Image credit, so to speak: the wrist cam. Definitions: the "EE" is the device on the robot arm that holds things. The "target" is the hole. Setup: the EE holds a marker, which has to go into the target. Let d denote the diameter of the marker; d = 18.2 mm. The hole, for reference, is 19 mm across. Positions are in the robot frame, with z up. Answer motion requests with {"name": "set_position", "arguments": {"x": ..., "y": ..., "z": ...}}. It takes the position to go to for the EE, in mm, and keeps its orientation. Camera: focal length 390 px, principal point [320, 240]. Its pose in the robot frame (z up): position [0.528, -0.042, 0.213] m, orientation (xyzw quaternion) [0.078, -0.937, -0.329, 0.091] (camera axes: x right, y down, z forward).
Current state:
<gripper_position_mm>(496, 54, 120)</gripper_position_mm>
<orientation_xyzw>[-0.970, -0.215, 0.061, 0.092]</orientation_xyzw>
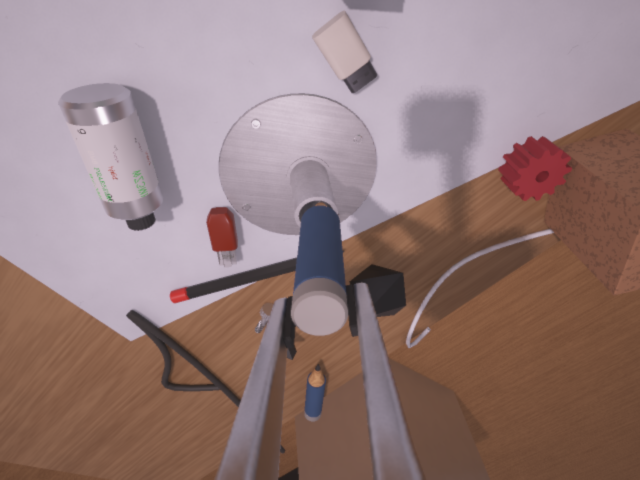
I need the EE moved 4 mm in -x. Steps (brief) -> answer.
Now at (496, 54, 120)
Move by (-4, 0, 0)
x: 496 - 4 = 492
y: 54 + 0 = 54
z: 120 + 0 = 120
Answer: {"name": "set_position", "arguments": {"x": 492, "y": 54, "z": 120}}
